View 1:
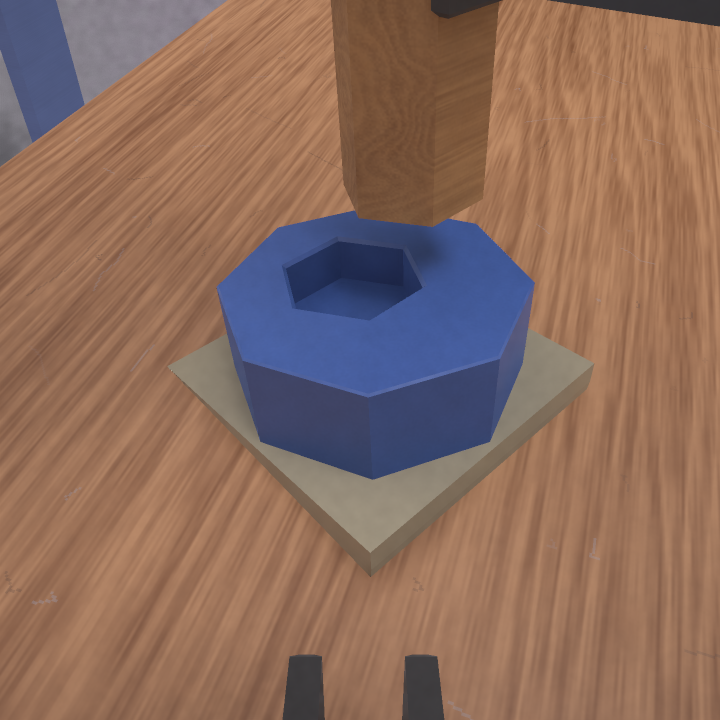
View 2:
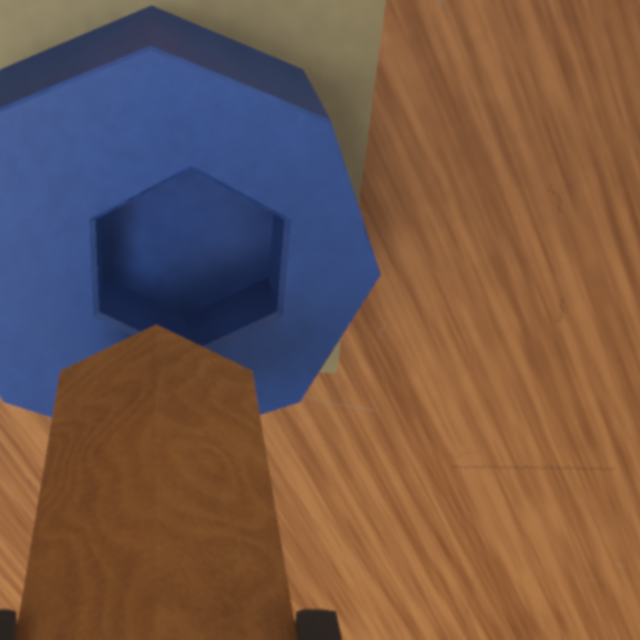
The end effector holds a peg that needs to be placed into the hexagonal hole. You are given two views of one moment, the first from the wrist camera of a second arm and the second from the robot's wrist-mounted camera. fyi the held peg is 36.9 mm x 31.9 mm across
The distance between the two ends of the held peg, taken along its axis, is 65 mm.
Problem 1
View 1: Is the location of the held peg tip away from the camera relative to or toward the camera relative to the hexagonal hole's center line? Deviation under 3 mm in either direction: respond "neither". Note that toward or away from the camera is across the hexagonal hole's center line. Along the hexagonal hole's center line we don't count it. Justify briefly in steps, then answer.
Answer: View 1: tip at [411, 191], hexagonal hole at [352, 274]
View 2: tip at [156, 414], hexagonal hole at [189, 269]
Let g be the gap along the axis, d the offset away from view 1's camera, and s the offset to the right in view 1
s ≈ 16.2 mm
In view 1 it looks 20.2 mm out along the axis: 0.83 g + 0.56 d - 0.03 s = 20.2
In view 2 it looks -7.3 mm across the axis (right is positive): 0.68 d - 0.74 s = -7.3
Solving: g = 20.3 mm, d = 6.9 mm
Answer: away
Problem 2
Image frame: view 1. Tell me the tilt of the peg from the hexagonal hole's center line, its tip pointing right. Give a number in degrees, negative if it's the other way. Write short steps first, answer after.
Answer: Tip at [411, 191]
30 mm back along its center line: [411, 70]
If it were straight, that would be at [411, 70]
The difference has a component of 0.0 px left
At about 4.41 px/mm, that's 0.0 / 4.41 = 0.0 mm
Its back end leans asin(0.0 / 30) = 0° that way
Answer: 0
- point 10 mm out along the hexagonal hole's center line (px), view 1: [350, 242]
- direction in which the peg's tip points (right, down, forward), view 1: [0.04, 0.75, 0.66]
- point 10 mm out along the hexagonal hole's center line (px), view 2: [191, 299]
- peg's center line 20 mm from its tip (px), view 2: [156, 502]
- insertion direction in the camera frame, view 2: [0.00, -0.48, 0.88]
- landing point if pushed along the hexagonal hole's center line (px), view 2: [156, 344]
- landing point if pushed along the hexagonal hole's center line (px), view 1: [411, 258]
